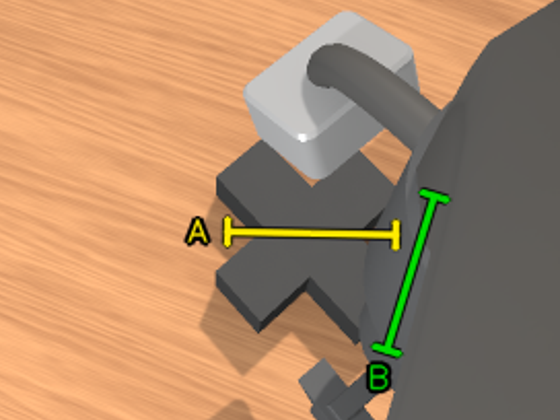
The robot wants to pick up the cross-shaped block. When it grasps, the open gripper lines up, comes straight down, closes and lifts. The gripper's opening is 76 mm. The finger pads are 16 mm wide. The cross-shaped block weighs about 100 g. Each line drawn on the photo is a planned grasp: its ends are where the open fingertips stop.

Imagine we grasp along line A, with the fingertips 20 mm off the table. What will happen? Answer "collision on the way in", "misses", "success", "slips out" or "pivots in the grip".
success
